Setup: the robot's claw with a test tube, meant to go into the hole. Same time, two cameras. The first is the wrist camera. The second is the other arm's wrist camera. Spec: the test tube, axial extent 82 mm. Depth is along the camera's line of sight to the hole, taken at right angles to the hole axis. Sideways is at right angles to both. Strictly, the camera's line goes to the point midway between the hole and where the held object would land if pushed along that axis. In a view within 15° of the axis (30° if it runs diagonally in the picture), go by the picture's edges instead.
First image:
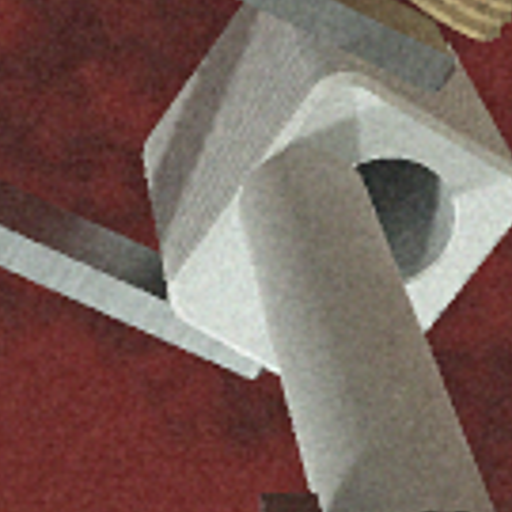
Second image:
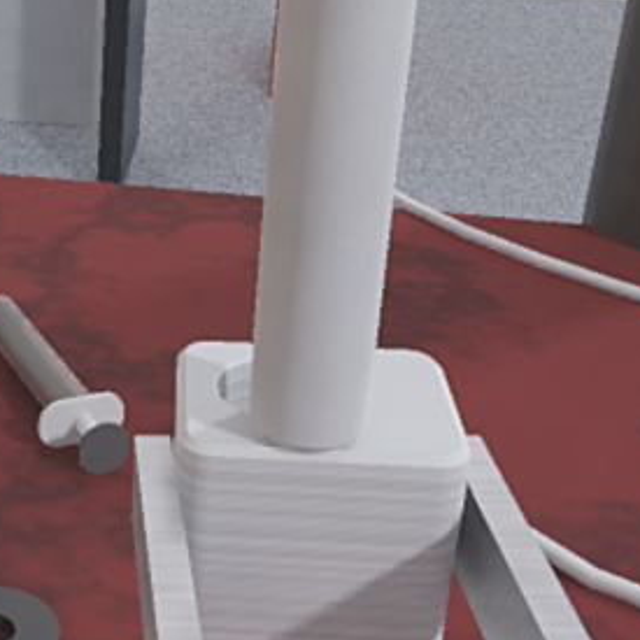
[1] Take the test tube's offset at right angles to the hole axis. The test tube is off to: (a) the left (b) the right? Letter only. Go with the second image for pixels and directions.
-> b
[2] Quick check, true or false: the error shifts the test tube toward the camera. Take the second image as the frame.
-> True
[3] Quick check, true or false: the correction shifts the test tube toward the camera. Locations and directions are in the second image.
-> False
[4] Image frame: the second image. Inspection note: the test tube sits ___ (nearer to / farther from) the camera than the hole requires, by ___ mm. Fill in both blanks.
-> Nearer to, 8 mm
